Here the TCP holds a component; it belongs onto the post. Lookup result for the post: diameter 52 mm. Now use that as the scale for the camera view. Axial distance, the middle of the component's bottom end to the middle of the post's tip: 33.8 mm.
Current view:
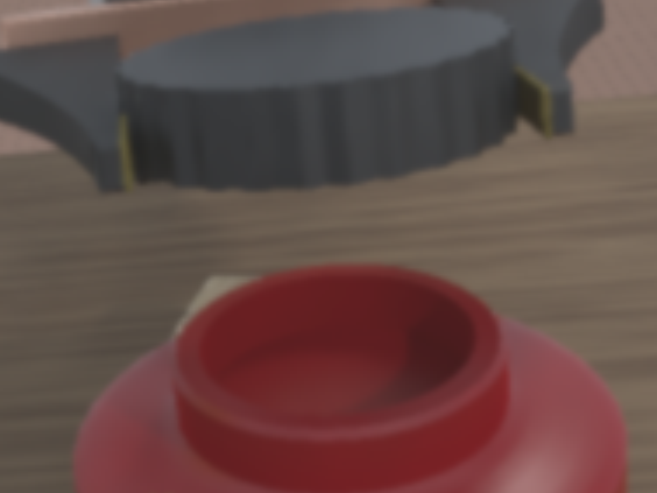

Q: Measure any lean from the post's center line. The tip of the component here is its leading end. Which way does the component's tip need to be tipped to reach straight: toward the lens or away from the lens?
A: Away from the lens, by 9°.
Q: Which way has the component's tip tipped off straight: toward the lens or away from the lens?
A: Toward the lens, by 9°.
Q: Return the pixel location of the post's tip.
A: (335, 338)
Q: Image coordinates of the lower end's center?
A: (320, 137)
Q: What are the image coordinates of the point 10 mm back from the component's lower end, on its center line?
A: (313, 70)
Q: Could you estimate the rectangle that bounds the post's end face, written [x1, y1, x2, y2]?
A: [175, 263, 500, 429]
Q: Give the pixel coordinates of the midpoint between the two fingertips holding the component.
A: (336, 141)
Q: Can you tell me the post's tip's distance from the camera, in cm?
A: 24.3 cm
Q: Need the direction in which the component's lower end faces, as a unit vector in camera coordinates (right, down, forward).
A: [0.12, 0.96, 0.26]
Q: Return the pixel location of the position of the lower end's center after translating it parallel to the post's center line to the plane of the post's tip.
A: (336, 338)
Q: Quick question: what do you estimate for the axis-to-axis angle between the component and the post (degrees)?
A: 9
